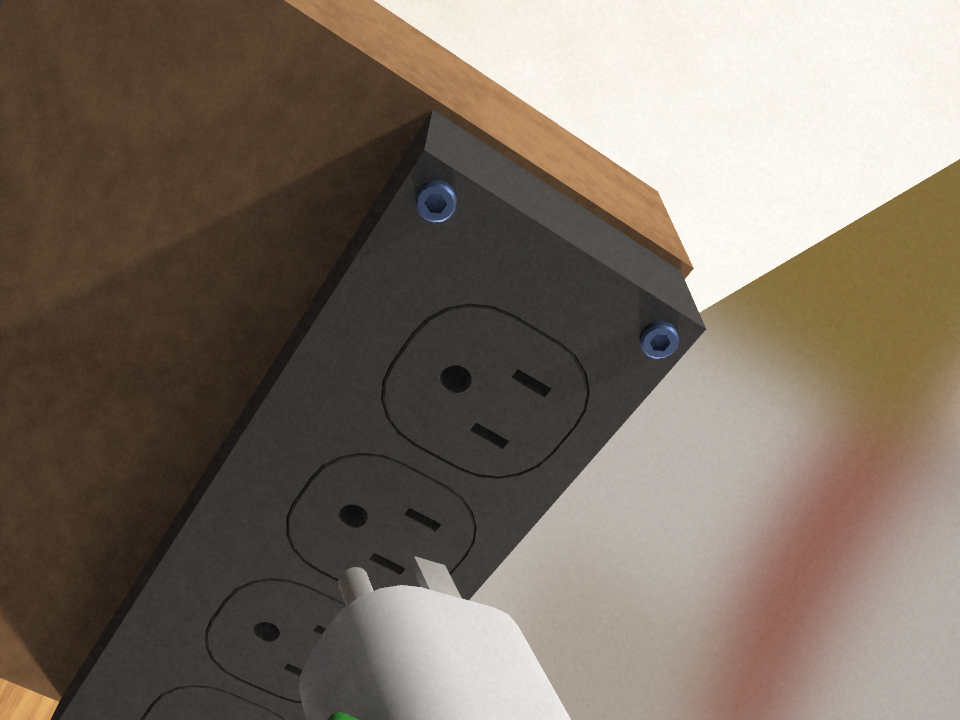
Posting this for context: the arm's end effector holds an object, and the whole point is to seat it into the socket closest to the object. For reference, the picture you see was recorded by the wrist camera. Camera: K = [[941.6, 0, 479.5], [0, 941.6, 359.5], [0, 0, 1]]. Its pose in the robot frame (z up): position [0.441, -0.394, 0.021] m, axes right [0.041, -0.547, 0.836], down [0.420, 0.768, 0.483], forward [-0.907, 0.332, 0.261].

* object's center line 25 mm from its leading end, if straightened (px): (364, 707)
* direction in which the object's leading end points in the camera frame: [-0.34, -0.43, 0.83]
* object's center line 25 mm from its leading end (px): (427, 695)
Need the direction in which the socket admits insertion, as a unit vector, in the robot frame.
[-1.00, -0.09, 0.00]
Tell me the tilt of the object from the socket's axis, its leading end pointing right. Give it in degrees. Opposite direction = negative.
-20
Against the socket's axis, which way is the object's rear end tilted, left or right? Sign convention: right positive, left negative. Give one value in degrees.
20
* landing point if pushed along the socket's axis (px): (392, 516)
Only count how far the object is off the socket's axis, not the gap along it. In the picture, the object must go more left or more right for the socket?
More left
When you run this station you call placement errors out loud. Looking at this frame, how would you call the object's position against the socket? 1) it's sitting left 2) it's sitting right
2
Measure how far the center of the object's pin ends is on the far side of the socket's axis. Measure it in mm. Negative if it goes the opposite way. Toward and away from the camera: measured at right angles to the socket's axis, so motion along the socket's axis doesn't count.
-3.6
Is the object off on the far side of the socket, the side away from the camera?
No
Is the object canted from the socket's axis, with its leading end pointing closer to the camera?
no
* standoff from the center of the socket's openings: 18.1 mm
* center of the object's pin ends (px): (382, 585)
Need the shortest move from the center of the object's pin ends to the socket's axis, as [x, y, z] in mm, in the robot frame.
[-0.4, 4.0, -0.1]
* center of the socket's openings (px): (380, 530)
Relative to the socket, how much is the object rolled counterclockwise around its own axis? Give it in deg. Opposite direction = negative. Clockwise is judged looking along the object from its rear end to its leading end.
0
